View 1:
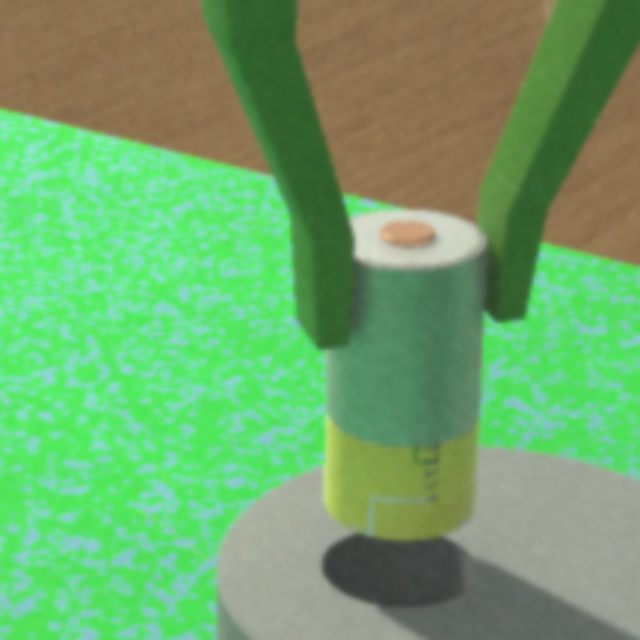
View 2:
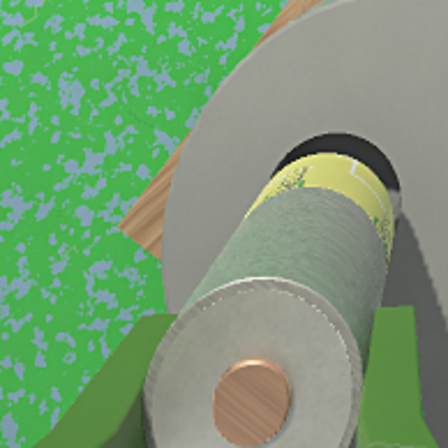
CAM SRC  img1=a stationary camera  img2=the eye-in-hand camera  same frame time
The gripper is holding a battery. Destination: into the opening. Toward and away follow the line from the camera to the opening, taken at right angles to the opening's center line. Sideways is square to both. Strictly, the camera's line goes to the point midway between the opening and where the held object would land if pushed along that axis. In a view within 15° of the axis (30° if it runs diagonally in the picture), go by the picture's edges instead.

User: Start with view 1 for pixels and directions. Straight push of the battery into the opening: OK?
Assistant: Yes. It's lined up and straight, so slide it straight in.
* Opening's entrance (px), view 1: x=398, y=566
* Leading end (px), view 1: x=399, y=504
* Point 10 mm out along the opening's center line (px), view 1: x=400, y=516
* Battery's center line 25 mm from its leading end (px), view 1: x=403, y=374
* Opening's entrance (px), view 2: x=332, y=205
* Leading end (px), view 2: x=322, y=228
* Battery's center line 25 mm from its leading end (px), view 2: x=295, y=295
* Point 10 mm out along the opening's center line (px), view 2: x=324, y=225
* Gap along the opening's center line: 1.23 cm
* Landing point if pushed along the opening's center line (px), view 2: x=332, y=203
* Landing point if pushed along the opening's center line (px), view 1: x=398, y=565
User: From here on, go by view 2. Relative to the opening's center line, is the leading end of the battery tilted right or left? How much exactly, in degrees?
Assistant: 0.0°
